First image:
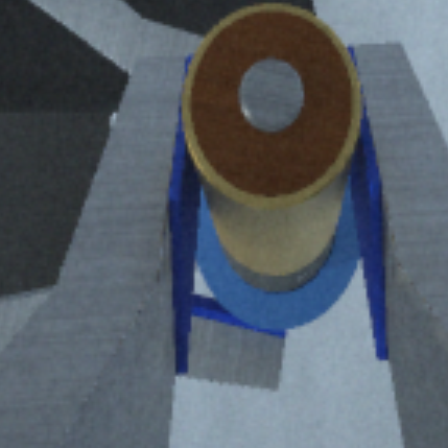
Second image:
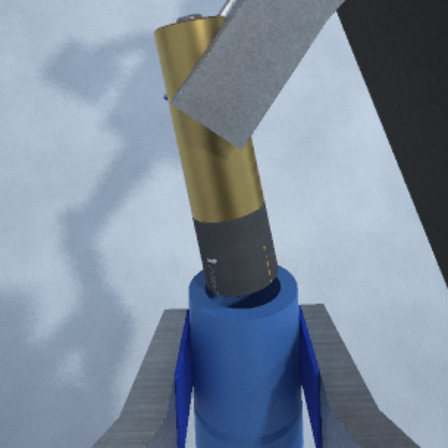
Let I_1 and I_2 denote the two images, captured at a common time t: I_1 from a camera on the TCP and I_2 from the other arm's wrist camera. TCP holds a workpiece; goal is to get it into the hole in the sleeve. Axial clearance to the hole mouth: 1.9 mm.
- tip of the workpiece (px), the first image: (276, 214)
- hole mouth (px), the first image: (277, 214)
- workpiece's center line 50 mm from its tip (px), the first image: (271, 97)
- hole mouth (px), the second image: (242, 285)
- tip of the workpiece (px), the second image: (242, 276)
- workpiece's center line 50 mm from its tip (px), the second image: (190, 23)
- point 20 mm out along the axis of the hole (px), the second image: (238, 183)
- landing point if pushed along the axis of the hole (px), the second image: (243, 285)
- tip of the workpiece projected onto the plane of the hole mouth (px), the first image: (276, 214)
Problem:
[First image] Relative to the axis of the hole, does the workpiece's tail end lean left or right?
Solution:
right
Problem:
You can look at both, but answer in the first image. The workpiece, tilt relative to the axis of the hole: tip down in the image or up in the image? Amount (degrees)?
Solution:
down, 9.0°
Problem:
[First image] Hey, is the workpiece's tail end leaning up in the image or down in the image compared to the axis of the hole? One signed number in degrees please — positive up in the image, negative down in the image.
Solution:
9.0
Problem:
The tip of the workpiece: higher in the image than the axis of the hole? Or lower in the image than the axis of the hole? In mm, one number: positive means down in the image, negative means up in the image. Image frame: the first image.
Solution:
0.0
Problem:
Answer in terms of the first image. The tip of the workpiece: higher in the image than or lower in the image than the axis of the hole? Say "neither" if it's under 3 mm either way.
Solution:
neither
